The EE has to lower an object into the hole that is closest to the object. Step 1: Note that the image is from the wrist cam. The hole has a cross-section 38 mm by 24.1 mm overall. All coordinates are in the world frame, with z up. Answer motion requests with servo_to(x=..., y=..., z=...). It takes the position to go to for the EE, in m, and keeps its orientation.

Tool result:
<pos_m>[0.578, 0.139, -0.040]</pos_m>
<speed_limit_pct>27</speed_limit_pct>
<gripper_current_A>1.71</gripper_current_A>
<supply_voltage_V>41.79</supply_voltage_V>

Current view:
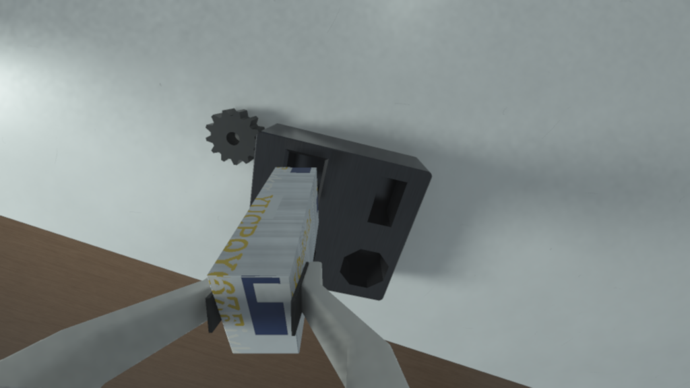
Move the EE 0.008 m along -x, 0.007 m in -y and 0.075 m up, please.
servo_to(x=0.570, y=0.132, z=0.035)

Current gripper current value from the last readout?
1.71 A
